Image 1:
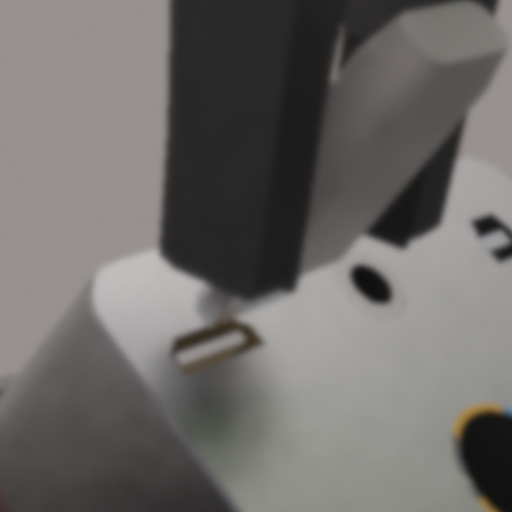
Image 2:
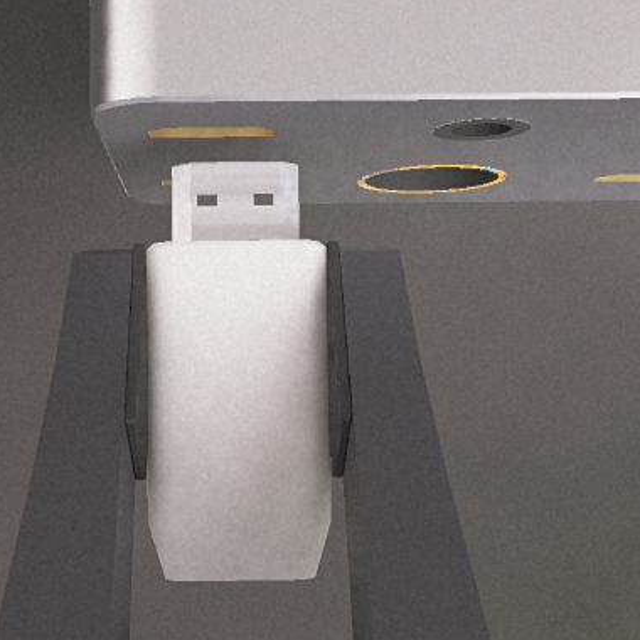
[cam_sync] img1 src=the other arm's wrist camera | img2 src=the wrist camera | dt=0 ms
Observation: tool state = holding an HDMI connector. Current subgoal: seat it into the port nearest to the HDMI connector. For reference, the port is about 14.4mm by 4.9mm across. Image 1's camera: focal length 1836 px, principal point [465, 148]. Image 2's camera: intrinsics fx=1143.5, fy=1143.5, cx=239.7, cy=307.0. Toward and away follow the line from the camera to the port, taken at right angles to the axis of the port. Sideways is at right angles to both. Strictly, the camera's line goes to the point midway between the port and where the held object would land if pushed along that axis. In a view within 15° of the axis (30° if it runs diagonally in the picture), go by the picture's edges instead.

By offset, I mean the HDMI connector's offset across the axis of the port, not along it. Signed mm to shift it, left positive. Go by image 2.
2.6 mm

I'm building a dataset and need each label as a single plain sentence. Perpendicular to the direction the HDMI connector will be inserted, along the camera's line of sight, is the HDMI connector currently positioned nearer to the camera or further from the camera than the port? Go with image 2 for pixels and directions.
It is positioned nearer to the camera.

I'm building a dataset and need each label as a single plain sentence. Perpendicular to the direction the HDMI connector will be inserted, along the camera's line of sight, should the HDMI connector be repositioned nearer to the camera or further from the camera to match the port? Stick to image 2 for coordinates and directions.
It should be repositioned further from the camera.
